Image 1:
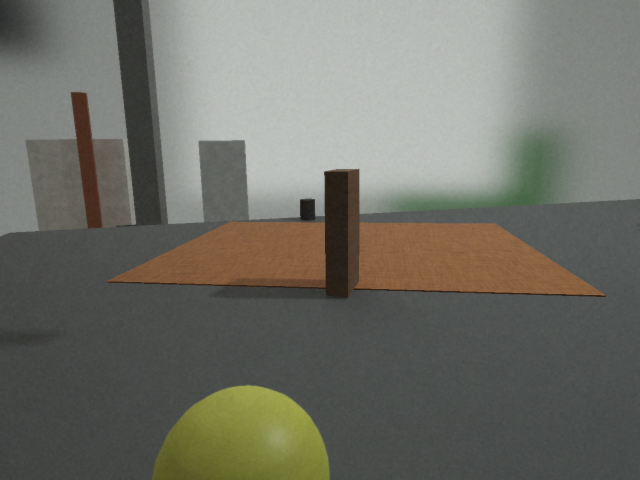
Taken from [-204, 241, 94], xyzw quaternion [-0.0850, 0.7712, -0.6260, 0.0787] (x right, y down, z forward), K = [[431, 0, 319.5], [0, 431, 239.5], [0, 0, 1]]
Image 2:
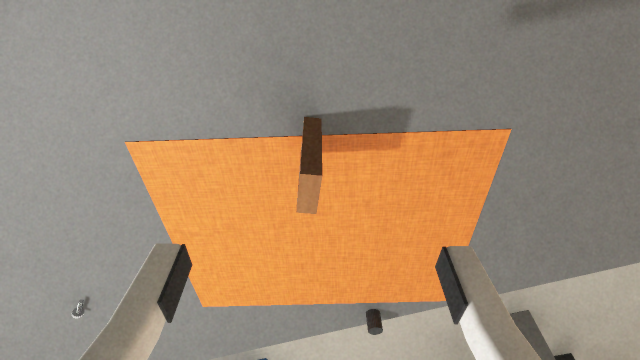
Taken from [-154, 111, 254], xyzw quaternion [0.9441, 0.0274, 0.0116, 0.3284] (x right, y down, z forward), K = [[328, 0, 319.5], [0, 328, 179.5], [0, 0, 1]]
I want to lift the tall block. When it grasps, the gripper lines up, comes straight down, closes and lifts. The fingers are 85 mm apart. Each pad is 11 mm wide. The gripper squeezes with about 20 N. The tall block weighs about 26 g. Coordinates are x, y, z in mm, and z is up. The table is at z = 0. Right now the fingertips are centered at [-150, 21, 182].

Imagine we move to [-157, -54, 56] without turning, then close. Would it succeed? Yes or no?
Yes

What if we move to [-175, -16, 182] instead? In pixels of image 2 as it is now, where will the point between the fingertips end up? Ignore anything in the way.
[249, 311]
